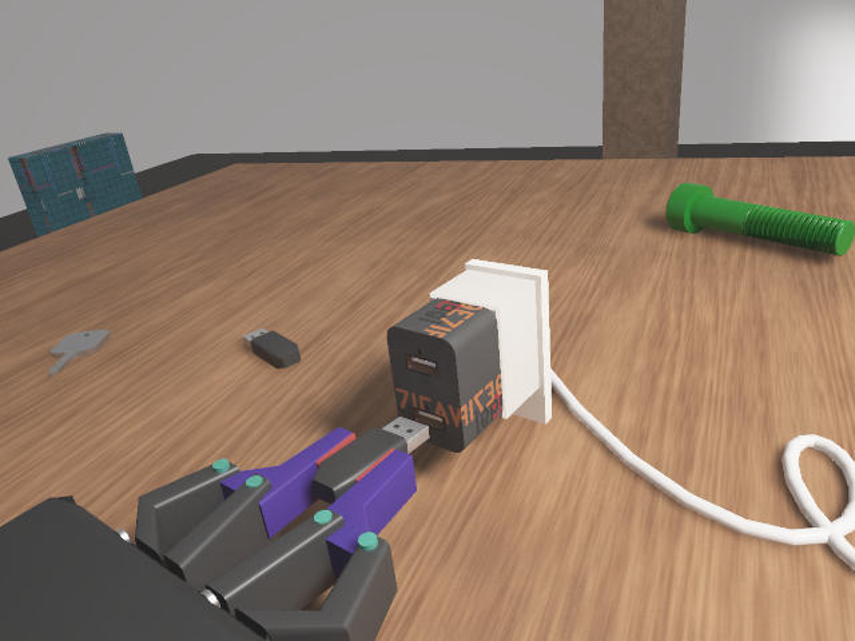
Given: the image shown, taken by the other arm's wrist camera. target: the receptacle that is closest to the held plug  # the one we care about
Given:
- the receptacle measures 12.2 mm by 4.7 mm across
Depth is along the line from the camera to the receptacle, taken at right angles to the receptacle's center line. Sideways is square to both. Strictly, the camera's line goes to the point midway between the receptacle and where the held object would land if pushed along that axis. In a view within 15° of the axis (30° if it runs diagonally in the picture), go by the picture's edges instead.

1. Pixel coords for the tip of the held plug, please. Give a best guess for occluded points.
[414, 426]
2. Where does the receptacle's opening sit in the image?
[429, 419]
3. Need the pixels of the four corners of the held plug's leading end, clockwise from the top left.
[399, 415], [429, 425], [429, 438], [400, 427]
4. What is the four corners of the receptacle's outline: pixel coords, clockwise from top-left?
[413, 408], [443, 418], [444, 430], [415, 420]
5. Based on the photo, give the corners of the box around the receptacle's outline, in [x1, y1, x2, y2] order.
[413, 408, 444, 430]
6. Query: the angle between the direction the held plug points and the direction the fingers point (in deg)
5
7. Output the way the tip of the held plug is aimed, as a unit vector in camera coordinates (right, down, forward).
[0.60, -0.32, 0.73]
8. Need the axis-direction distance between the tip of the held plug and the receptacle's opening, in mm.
7.6
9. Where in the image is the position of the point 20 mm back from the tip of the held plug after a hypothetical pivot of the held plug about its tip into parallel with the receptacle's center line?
[374, 460]
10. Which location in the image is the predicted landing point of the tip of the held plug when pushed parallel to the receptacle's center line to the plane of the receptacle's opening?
[428, 415]
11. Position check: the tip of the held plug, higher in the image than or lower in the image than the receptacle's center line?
Higher
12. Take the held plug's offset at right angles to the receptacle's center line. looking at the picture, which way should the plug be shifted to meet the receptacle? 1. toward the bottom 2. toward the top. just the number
1
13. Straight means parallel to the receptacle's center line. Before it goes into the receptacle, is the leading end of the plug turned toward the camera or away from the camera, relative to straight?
away
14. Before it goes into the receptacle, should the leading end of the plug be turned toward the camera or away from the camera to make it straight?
toward
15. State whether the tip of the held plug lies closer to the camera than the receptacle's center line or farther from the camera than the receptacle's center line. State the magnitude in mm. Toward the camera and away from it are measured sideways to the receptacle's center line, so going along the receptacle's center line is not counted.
1.3 mm closer
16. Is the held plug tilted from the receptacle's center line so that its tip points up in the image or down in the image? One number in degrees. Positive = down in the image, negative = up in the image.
+3
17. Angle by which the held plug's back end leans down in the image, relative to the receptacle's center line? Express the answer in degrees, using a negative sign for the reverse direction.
-3
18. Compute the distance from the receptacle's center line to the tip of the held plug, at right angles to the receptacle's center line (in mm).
1.8
